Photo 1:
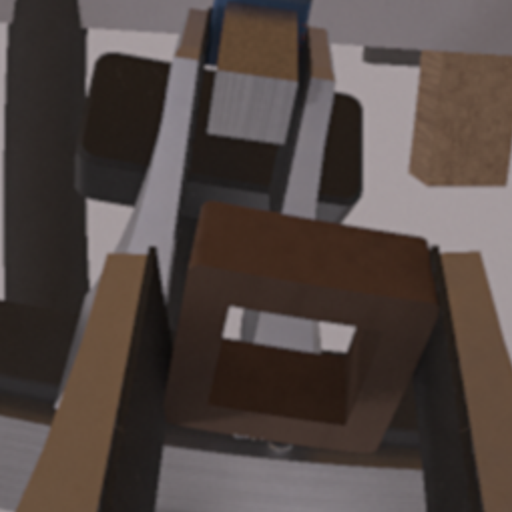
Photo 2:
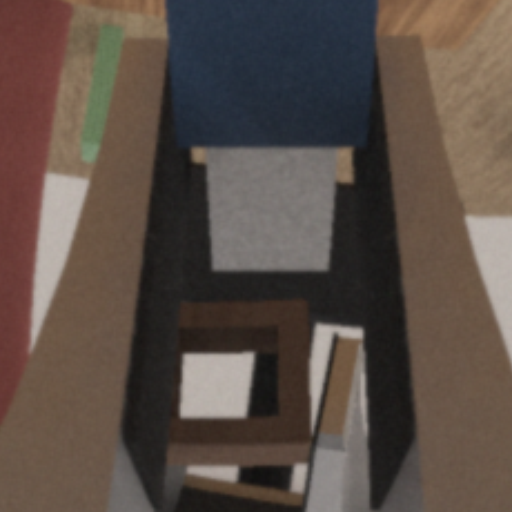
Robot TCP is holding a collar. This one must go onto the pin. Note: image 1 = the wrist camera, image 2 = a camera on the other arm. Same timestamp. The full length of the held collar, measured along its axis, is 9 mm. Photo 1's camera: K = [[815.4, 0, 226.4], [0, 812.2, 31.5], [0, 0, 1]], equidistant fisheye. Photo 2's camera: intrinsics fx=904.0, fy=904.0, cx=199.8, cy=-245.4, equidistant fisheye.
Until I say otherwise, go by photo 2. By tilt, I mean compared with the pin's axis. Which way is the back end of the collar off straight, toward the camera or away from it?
Away from the camera, by 8°.

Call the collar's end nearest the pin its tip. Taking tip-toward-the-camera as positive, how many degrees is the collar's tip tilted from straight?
8 degrees

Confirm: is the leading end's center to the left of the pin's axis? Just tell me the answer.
yes

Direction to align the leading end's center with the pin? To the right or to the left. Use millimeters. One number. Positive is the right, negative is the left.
5.1

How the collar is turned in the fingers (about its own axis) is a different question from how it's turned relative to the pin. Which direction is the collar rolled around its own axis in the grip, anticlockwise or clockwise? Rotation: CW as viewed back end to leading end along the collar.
clockwise

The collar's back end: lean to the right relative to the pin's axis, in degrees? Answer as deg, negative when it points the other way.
3

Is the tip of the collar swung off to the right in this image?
No.

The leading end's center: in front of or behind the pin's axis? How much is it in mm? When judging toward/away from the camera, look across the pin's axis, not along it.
3.8 mm behind

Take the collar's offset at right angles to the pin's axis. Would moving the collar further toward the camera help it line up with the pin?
Yes
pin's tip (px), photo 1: (251, 108)
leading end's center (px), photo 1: (295, 301)
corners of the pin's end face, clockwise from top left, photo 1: (216, 70), (297, 82), (284, 143), (207, 133)
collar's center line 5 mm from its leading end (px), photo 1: (293, 338)
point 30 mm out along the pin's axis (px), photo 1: (236, 287)
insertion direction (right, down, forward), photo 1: [0.07, -0.52, 0.85]
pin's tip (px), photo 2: (271, 228)
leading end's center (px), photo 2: (225, 371)
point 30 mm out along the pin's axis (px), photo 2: (268, 380)
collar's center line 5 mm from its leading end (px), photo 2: (228, 385)
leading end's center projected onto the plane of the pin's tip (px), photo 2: (216, 200)
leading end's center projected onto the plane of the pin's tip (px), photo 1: (296, 92)

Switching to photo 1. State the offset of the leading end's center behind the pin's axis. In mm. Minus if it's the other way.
-2.8

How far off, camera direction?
2.8 mm too close to the camera.

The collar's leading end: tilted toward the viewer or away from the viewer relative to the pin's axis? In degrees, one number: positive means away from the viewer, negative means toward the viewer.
8

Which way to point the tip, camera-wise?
Toward the camera.
